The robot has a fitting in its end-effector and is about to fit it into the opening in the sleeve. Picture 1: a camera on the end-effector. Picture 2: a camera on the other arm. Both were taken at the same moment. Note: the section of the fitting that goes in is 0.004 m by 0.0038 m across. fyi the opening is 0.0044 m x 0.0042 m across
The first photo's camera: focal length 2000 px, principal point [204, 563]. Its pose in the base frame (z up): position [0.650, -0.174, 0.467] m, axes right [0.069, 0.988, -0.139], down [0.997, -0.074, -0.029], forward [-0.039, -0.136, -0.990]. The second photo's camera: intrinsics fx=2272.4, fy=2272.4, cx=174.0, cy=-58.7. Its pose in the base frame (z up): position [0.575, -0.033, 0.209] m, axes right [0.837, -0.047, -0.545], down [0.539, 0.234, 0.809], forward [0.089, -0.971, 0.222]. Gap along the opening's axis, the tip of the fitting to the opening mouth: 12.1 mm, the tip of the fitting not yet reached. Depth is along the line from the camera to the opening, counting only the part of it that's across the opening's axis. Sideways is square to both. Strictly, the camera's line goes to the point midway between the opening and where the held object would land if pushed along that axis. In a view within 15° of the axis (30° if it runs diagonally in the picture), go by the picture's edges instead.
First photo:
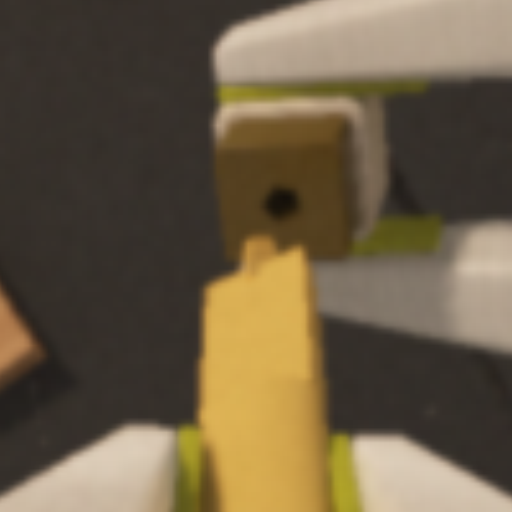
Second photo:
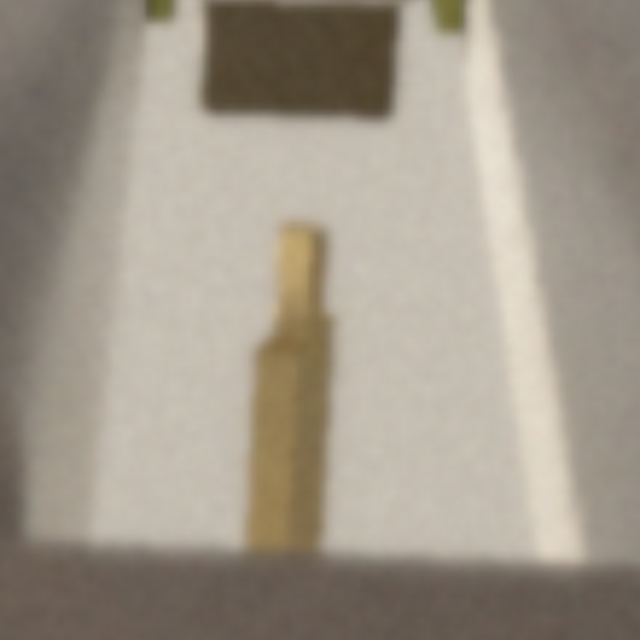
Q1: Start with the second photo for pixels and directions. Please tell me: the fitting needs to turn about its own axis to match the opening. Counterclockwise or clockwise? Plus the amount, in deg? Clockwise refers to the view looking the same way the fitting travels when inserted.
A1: Can't tell exactly from this view: probably between 38° clockwise and 5° clockwise. I'd look again from closer, or from another side.
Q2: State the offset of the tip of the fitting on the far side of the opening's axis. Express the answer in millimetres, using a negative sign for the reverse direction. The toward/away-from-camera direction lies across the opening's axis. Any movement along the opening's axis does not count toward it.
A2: 0.5
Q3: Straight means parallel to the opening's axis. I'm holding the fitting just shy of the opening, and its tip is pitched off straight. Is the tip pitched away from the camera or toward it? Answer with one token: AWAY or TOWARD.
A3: AWAY
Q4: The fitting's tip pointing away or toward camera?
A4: away
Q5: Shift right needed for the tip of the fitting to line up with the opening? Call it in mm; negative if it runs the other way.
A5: -1.0
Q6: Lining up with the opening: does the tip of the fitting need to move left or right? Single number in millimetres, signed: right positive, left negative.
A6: -1.0
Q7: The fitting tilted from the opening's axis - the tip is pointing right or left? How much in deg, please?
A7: 0°
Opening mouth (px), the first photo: [282, 204]
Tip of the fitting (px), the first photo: [260, 253]
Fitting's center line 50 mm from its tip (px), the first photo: [263, 460]
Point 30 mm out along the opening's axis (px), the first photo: [233, 311]
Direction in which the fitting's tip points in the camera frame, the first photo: [0.02, -0.48, 0.88]
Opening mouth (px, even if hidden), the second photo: [295, 80]
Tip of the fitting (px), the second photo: [301, 226]
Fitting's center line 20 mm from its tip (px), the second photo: [288, 478]
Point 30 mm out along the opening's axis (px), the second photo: [279, 436]
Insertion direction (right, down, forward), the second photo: [0.02, -0.94, -0.34]
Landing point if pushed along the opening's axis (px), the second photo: [308, 78]
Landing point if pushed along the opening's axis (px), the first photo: [278, 212]
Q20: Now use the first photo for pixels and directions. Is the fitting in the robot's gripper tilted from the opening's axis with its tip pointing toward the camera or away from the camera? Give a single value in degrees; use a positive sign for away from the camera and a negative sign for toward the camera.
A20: 5
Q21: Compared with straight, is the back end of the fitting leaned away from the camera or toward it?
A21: Toward the camera
